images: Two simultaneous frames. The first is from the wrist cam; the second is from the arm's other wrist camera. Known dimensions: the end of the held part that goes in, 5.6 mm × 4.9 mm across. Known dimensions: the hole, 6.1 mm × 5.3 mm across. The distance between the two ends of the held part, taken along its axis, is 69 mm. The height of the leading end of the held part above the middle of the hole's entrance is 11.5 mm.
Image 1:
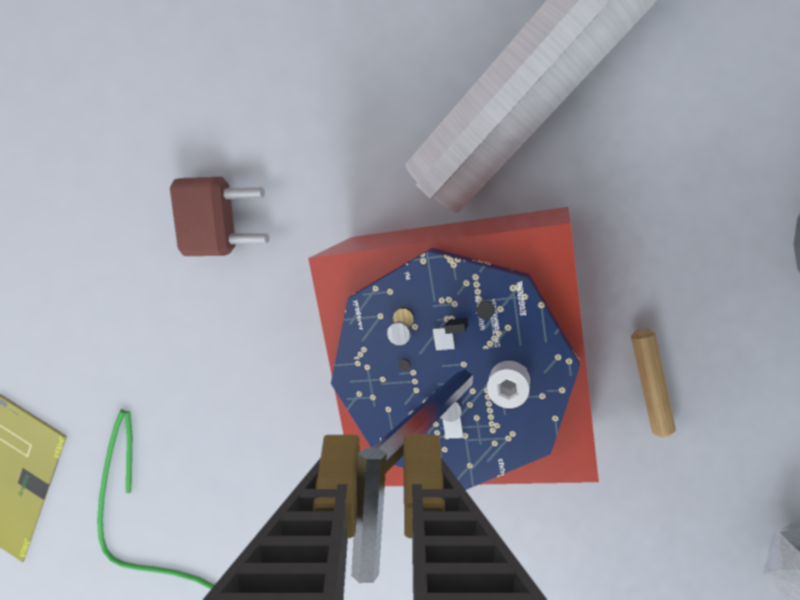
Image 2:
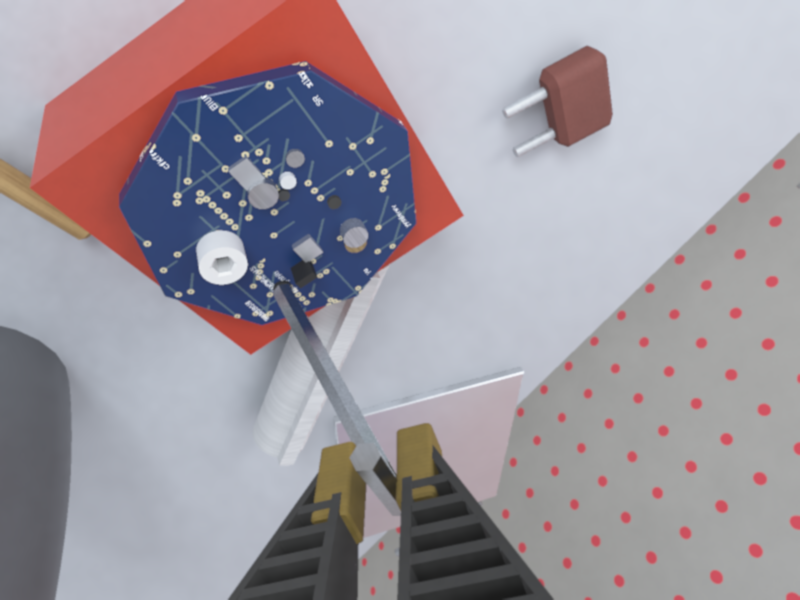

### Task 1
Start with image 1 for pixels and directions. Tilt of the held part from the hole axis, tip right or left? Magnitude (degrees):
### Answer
right, 8.8°
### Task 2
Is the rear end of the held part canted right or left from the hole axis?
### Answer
left
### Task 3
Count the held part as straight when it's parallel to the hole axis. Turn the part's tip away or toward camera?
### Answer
toward
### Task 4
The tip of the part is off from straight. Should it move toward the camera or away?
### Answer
toward
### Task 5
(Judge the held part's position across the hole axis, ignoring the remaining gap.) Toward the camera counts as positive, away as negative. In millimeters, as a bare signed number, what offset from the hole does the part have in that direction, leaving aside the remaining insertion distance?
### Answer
4.2
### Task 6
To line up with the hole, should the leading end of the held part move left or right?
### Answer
right
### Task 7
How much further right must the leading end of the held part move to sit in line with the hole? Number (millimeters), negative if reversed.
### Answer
13.1
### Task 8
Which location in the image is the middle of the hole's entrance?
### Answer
(507, 388)
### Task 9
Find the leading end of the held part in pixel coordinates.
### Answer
(464, 378)
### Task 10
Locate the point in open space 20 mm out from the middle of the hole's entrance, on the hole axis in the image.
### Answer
(502, 416)
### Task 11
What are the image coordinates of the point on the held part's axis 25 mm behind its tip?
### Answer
(438, 403)
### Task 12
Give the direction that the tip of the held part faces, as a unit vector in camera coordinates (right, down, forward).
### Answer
[0.37, -0.13, 0.92]
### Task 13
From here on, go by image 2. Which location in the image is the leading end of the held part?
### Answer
(282, 290)
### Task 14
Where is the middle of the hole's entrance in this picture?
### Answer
(223, 266)
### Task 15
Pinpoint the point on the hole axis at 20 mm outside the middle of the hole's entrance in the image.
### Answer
(233, 315)
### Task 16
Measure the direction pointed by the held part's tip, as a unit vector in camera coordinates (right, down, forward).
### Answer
[-0.47, -0.64, 0.61]
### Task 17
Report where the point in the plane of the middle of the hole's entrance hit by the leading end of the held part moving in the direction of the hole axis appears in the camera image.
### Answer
(274, 264)
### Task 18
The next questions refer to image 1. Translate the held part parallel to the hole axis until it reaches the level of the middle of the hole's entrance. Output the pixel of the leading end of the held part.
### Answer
(470, 364)
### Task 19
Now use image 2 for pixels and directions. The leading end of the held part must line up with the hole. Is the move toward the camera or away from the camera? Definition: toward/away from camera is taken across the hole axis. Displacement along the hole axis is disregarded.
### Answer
toward
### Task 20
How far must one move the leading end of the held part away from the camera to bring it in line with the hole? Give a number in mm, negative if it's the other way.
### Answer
-3.1
